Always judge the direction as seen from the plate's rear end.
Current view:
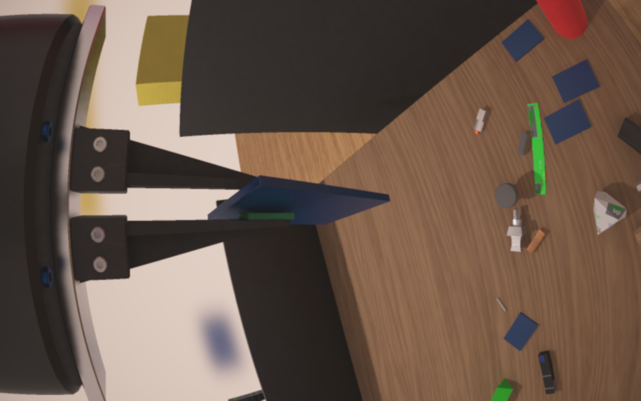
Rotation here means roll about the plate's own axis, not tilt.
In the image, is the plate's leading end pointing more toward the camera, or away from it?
Away
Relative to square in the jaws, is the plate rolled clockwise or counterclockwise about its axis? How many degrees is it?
17° counterclockwise
